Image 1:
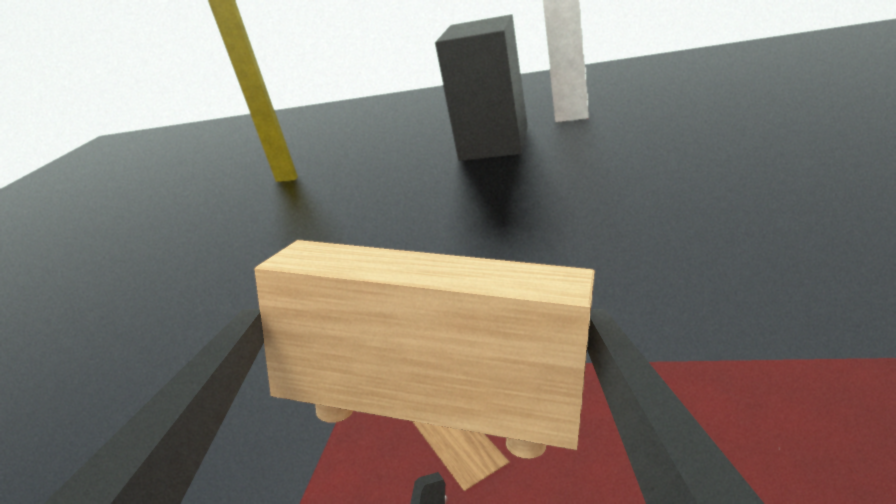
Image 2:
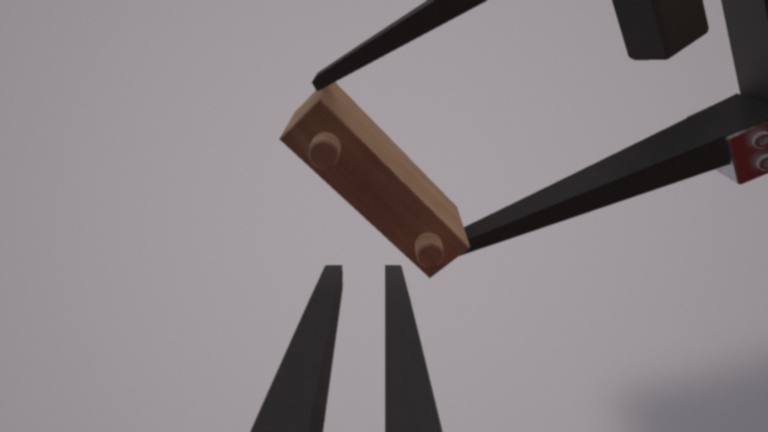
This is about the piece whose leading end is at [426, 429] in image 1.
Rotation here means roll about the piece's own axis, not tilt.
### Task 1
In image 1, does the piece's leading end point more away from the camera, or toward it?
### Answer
away
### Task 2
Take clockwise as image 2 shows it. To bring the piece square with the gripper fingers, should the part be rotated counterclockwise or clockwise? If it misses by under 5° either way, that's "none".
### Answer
clockwise
